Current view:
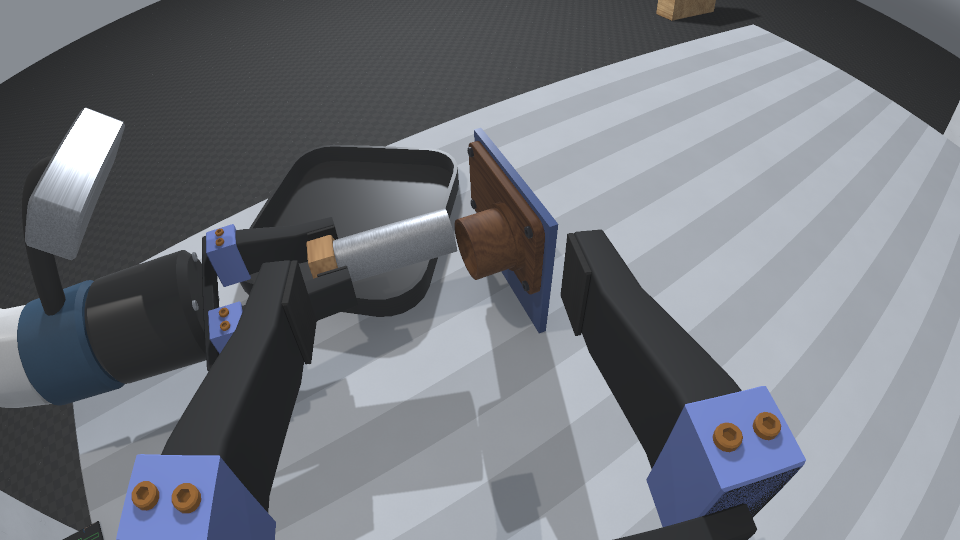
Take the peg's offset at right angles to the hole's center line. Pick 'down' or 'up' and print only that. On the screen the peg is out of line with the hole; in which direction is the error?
up
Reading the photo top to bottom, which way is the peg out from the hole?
Toward the top
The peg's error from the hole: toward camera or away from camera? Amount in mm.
Away from camera, 12.4 mm.
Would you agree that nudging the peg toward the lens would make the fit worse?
No
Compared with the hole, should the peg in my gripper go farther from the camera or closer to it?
It should go closer to the camera.
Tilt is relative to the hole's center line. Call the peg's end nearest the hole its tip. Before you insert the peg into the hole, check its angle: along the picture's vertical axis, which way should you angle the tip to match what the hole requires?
Up
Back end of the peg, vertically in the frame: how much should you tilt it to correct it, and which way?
1.9°, down
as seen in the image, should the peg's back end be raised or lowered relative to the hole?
it should be lowered.
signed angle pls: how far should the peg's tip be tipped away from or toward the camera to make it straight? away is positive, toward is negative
+7.1°
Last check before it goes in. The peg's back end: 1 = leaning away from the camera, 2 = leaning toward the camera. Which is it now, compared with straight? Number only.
1
